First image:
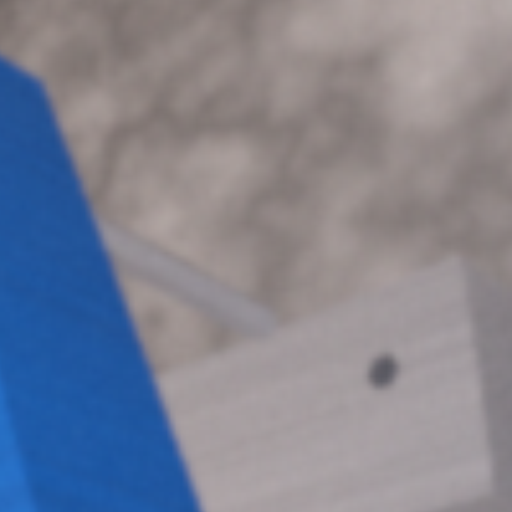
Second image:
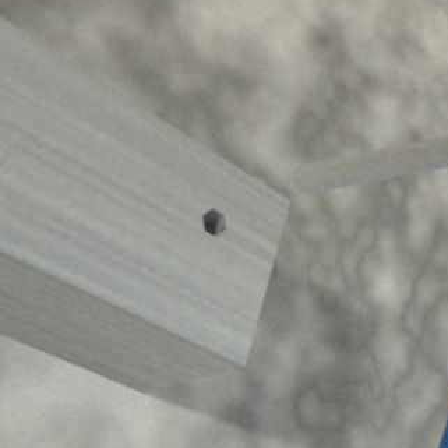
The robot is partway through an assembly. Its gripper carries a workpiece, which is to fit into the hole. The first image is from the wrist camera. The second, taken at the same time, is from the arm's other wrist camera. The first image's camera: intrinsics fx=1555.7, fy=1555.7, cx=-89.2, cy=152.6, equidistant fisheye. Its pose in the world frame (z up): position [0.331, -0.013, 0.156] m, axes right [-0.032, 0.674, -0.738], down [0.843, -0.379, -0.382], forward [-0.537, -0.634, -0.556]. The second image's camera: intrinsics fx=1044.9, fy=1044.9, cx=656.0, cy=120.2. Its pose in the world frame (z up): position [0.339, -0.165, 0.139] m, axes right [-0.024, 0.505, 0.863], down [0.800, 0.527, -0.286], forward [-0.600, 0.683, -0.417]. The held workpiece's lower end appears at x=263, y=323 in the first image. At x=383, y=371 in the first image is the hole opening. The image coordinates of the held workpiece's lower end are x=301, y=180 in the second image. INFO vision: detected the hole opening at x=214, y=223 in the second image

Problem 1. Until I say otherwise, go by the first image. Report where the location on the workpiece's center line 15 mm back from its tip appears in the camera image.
x=181, y=280
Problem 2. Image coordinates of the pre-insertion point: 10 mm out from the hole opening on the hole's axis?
x=332, y=344
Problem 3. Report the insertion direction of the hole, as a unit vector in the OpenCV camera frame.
[0.74, 0.38, 0.56]
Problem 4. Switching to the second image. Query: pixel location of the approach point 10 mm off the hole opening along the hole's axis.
x=264, y=205
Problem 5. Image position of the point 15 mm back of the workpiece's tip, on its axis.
x=393, y=162
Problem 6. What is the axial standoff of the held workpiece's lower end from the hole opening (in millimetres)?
19.2 mm
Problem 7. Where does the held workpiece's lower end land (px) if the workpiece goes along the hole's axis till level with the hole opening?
x=202, y=216
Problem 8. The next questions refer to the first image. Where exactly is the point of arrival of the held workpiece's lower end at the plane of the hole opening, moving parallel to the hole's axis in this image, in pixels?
x=367, y=378
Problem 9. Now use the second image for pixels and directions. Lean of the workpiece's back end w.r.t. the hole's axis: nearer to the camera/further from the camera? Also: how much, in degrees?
further, 1°
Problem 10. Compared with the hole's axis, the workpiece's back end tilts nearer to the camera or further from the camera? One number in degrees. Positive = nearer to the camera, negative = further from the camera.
-1
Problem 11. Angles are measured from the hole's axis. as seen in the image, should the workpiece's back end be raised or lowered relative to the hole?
it should be raised.
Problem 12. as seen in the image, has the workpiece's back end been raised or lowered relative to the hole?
it's been lowered.
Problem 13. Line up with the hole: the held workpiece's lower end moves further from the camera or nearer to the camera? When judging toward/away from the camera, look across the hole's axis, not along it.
further
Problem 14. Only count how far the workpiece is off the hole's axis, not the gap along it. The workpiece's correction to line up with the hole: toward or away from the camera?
Away
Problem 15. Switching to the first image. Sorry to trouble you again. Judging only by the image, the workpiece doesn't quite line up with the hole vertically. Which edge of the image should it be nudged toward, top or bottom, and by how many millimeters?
Top, 1.5 mm
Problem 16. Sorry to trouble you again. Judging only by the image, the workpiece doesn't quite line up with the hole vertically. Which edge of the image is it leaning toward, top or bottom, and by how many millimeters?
Bottom, 1.5 mm
